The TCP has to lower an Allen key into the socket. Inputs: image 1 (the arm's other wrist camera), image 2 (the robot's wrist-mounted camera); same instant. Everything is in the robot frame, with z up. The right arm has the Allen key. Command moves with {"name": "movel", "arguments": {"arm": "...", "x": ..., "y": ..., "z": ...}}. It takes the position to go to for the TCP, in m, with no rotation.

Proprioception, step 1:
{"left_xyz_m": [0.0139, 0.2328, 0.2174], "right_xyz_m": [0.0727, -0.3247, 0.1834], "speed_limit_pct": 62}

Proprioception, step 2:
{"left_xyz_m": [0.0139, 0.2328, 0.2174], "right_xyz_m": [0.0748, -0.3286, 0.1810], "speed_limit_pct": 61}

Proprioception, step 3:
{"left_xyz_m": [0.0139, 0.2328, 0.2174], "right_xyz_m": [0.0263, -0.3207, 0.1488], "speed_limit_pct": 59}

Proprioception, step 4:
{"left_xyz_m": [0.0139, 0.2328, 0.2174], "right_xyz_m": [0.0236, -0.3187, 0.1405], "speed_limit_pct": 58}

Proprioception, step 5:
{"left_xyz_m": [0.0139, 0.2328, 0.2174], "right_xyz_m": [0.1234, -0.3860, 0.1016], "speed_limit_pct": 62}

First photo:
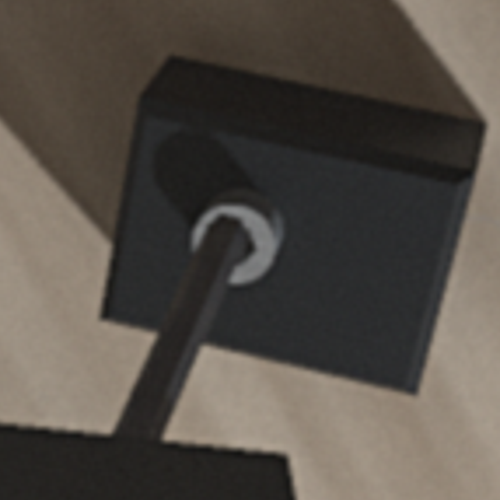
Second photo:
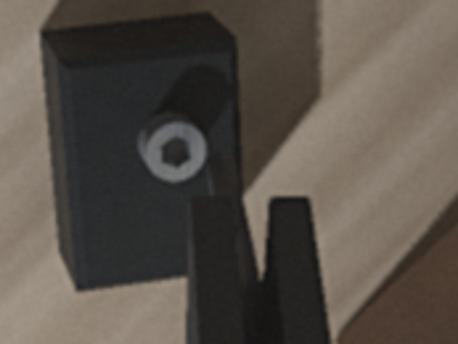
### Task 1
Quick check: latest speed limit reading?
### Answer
62%
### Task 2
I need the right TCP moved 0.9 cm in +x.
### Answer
{"name": "movel", "arguments": {"arm": "right", "x": 0.1324, "y": -0.3860, "z": 0.1016}}
